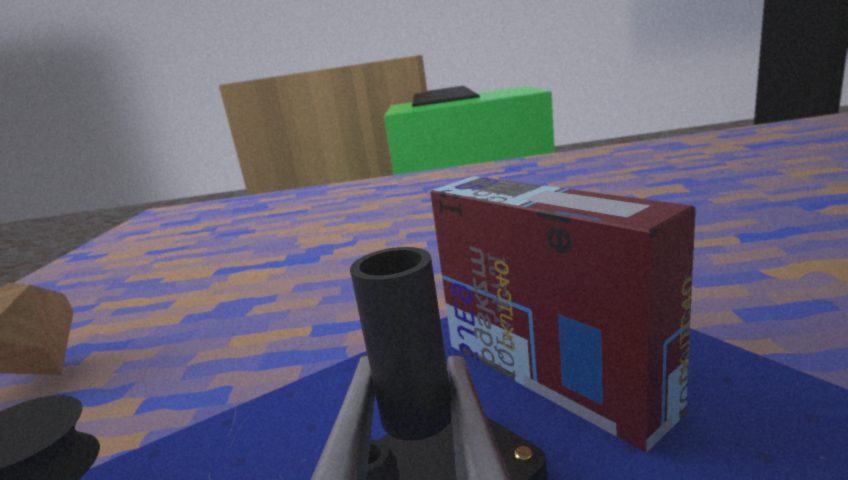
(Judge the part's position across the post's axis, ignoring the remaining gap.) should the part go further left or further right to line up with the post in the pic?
further left
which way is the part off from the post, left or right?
right
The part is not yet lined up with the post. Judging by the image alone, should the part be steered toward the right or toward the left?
Toward the left
